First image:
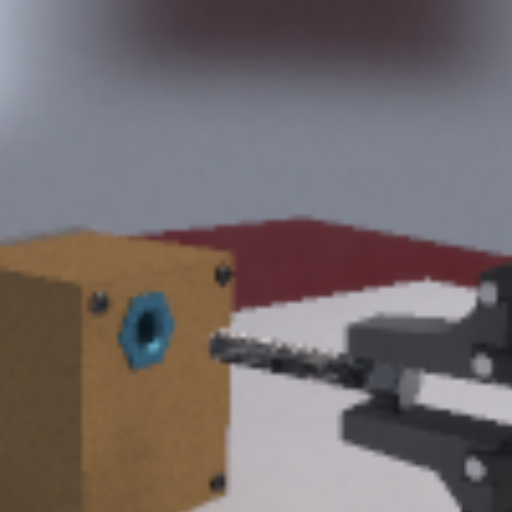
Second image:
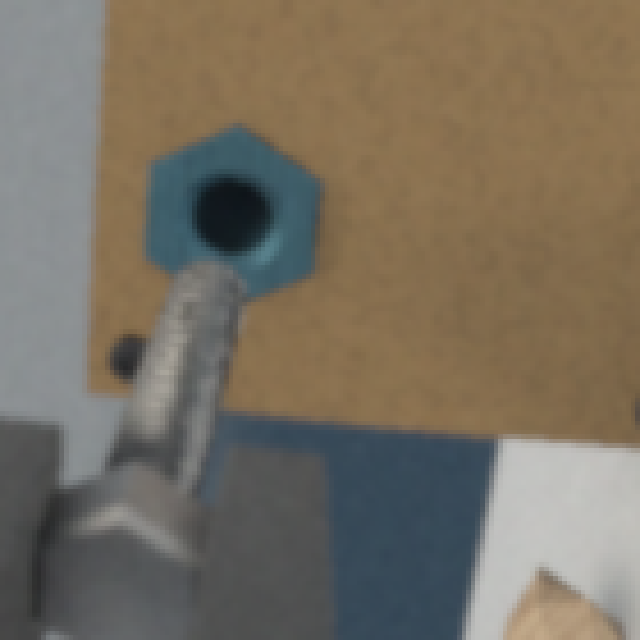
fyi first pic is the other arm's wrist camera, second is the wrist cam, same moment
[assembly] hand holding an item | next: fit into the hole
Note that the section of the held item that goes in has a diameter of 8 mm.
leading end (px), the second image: (208, 295)
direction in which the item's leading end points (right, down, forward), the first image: [-0.83, -0.15, 0.53]
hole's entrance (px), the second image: (231, 222)
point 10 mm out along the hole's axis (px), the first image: (179, 337)
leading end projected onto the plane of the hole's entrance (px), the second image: (231, 218)
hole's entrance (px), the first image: (149, 331)
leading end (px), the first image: (217, 344)
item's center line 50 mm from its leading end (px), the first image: (392, 380)
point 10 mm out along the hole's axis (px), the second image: (220, 255)
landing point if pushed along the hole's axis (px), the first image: (150, 330)
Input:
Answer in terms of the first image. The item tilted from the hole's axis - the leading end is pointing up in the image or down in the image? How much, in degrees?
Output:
0 degrees
